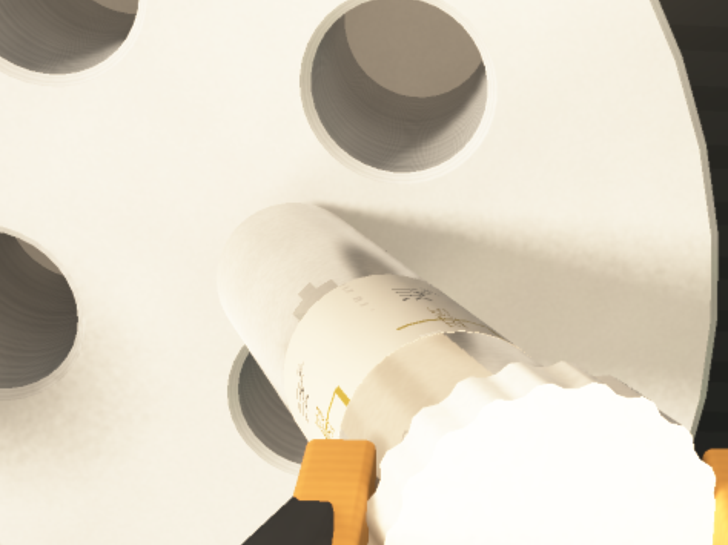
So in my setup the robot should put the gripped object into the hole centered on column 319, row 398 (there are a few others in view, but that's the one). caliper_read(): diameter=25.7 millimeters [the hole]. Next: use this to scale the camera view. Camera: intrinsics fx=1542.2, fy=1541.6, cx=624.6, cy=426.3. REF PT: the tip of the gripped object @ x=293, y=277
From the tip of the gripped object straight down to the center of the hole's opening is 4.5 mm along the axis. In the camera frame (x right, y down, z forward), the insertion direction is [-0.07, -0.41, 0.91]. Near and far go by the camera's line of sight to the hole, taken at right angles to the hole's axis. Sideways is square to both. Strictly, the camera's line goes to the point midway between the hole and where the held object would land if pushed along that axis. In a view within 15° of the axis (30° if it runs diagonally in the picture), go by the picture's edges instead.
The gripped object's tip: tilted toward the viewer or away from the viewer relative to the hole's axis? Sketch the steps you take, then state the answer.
Tip at x=293, y=277
50 mm back along its center line: x=364, y=351
If it were straight, that would be at x=241, y=410
The difference has a component of 84.4 px toward the viewer
At about 7.67 px/mm, that's 84.4 / 7.67 = 11.0 mm
Its rear end leans asin(11.0 / 50) = 13° that way, so its tip points away from the viewer
Answer: Away
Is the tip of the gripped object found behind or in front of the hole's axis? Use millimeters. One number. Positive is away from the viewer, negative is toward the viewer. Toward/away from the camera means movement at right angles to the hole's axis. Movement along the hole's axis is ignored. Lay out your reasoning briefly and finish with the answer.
Tip at x=293, y=277, hole at x=319, y=398
Gap along the axis ≈ 4.5 mm
Pushed straight in, it lands at x=296, y=267
Its miss has a component of 116.9 px toward the viewer
Scale that way ≈ 6.01 px/mm
Offset = 116.9 / 6.01 = 19.5 mm
Answer: -19.5
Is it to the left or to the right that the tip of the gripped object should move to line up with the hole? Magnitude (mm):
Right, 9.3 mm
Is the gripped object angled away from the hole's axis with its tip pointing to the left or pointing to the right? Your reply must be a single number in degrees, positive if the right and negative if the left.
-13
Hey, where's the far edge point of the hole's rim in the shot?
x=296, y=467
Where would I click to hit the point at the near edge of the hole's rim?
x=343, y=326
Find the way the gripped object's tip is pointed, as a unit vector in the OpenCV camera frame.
[-0.36, -0.27, 0.89]
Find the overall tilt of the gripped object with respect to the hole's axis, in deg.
19°
